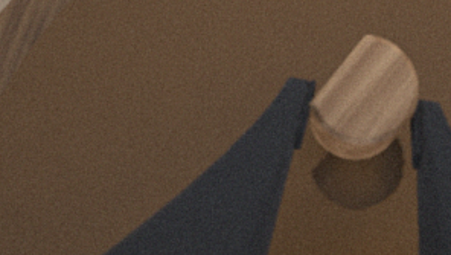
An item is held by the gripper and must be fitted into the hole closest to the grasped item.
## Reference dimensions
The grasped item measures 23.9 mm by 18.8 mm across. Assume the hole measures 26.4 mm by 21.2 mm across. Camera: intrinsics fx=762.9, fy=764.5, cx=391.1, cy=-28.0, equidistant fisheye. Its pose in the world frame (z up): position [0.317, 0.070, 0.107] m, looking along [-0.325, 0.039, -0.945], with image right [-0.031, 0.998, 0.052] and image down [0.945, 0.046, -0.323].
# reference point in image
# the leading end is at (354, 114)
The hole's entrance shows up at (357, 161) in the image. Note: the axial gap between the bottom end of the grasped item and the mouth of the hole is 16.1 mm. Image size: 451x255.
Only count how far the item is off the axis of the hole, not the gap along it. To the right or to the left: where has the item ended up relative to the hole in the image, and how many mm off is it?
To the left, 0.9 mm
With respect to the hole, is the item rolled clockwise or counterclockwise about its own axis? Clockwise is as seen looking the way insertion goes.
counterclockwise
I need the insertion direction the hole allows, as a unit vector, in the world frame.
[0.00, 0.00, -1.00]
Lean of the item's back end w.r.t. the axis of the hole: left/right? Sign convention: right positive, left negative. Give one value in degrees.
2
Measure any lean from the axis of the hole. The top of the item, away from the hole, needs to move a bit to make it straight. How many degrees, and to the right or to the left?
2° to the left
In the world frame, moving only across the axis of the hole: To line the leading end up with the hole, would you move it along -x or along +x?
+x
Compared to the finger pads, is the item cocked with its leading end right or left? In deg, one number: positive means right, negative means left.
0
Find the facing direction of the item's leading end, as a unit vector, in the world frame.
[0.00, -0.04, -1.00]
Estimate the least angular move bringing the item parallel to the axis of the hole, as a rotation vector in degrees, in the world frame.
[2, 0, 0]
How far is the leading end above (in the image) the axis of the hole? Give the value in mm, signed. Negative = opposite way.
11.1
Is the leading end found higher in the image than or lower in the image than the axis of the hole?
higher
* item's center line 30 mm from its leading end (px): (361, 95)
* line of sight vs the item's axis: 9 degrees
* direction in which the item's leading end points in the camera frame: [-0.09, 0.32, 0.94]
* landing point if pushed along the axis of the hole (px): (354, 122)
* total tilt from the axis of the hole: 2 degrees
